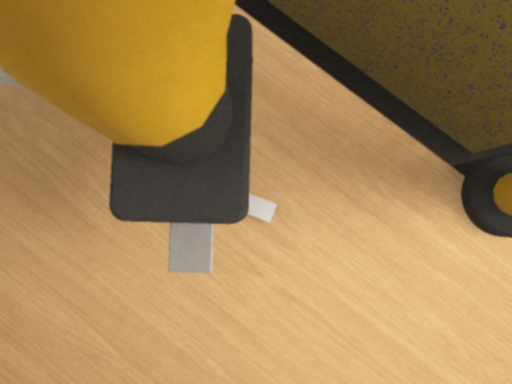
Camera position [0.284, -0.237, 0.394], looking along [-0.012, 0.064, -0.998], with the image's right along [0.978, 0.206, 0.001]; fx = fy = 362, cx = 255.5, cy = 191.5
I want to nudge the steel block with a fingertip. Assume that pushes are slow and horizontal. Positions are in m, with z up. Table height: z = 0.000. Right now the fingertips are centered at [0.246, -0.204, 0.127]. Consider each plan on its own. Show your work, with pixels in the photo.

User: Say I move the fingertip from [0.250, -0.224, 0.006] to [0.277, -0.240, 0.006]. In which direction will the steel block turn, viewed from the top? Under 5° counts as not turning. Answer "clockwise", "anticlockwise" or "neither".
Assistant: Center of mass: [257, 207]
Path: [227, 197] to [248, 217]
Looking along the push, its line passes 0.014 m right of the center of mass.
Pushing on the right turns it counterclockwise.
Answer: anticlockwise

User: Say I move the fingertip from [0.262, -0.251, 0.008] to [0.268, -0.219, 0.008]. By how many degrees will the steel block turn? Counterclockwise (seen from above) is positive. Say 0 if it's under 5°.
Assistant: Center of mass: [257, 207]
Path: [232, 224] to [244, 196]
Looking along the push, its line passes 0.017 m left of the center of mass.
Pushing on the left turns it clockwise.
Answer: -48
